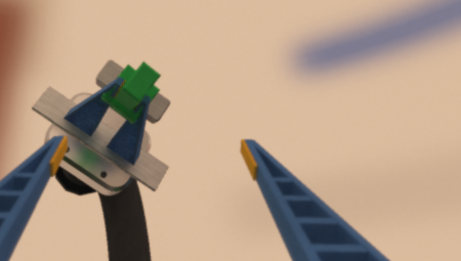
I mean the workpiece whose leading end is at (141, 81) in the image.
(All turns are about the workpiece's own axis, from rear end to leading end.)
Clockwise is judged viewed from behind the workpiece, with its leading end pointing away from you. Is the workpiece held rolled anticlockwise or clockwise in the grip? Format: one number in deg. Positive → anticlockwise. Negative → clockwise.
5

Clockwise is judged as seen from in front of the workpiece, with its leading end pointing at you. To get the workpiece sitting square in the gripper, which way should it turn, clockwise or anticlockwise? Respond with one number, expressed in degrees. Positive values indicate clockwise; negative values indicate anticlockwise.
-5

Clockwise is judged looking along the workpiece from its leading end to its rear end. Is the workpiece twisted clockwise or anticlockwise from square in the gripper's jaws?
Clockwise
